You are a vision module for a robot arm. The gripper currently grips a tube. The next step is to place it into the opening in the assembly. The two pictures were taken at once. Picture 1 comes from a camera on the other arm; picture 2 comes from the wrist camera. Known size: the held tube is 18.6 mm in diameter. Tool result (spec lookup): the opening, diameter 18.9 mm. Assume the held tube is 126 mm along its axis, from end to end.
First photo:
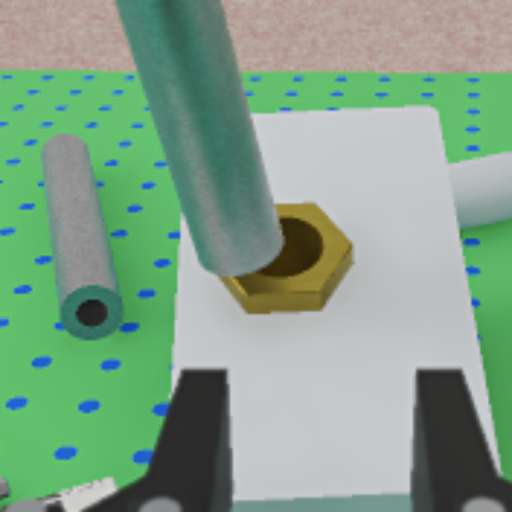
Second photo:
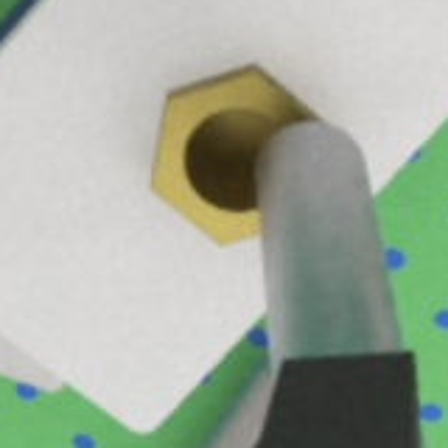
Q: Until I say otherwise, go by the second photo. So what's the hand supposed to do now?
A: Tilt the tube's back end 12° towards the camera, pivoting on its tip. Move the tube 12.0 mm left. Then guide it straight in.
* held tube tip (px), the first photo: (240, 247)
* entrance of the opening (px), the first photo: (281, 246)
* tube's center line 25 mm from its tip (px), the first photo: (212, 150)
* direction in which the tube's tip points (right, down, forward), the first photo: [0.18, 0.77, 0.61]
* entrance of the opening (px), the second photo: (238, 160)
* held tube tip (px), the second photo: (311, 171)
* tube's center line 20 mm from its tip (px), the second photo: (320, 233)
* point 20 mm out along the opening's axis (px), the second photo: (239, 196)
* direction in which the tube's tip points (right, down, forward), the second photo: [-0.13, -0.53, 0.83]
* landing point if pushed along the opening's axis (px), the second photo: (308, 155)
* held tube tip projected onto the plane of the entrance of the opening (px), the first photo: (243, 276)
